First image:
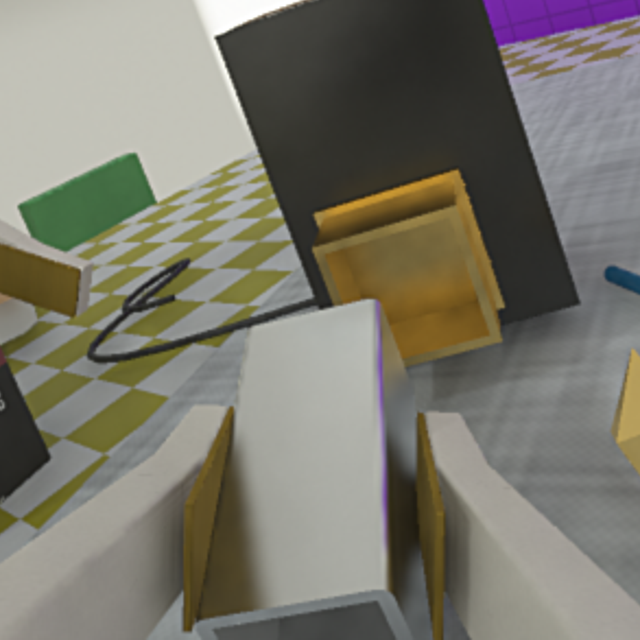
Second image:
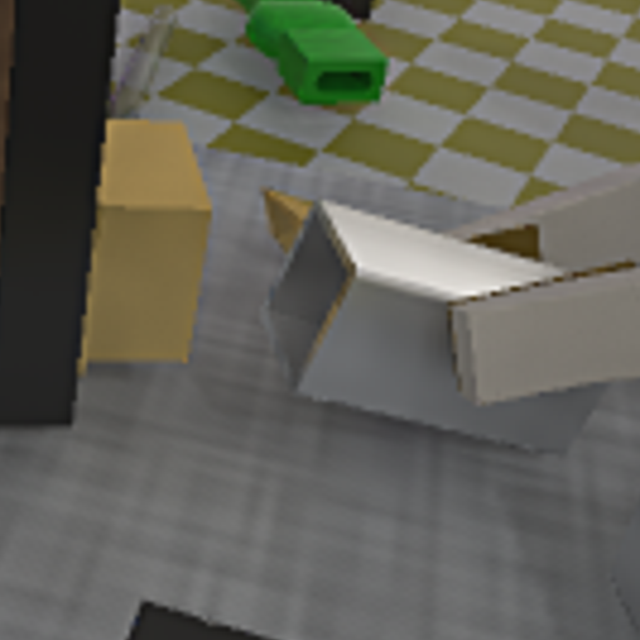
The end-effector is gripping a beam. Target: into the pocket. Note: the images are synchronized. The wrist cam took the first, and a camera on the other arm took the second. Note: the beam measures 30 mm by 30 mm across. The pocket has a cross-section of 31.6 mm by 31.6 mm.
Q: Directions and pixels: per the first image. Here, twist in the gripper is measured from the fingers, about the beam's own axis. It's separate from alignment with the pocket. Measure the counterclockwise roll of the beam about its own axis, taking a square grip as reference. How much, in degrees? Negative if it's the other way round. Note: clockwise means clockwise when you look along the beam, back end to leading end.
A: +18
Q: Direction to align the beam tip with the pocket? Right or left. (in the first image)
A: Right
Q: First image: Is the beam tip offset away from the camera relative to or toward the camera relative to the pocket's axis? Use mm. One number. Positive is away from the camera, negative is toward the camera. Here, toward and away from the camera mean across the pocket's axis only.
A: +8.8
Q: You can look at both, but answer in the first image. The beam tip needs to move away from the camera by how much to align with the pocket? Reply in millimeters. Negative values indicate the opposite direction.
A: -8.8
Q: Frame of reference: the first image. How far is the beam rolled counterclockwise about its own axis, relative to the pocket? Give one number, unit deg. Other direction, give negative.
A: -3
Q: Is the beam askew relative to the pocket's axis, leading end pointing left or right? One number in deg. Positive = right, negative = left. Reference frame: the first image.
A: -7
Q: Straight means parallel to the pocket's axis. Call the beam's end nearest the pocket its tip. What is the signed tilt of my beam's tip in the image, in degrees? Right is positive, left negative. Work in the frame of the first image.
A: -7°
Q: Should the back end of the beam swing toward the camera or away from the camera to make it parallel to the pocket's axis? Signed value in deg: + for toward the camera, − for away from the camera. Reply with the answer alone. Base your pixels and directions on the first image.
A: +13
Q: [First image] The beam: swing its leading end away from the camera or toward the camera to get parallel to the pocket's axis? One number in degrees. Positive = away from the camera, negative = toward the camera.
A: +13
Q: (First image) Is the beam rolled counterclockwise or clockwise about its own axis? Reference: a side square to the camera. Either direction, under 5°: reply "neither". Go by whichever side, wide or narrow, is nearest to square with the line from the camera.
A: Counterclockwise
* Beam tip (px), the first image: (332, 364)
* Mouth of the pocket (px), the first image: (407, 294)
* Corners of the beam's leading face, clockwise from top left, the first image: (244, 328), (378, 296), (416, 397), (290, 424)
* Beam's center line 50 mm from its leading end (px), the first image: (323, 587)
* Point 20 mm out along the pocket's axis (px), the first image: (405, 334)
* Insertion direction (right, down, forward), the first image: [0.11, -0.22, 0.97]
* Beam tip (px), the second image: (305, 293)
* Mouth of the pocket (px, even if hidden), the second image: (185, 239)
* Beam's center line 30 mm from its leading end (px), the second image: (435, 327)
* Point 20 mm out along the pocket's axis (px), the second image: (279, 241)
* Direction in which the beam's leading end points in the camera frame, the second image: [-0.93, -0.26, -0.26]
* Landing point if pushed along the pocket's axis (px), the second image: (197, 290)
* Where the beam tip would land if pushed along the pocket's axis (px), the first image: (342, 317)
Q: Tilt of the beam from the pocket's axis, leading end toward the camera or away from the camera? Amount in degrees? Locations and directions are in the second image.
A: Toward, 8°
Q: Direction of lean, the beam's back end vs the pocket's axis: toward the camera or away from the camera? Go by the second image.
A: Away
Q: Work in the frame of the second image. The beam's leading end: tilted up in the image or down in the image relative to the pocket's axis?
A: Up
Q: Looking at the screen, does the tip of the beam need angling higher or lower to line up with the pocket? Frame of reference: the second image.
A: Lower
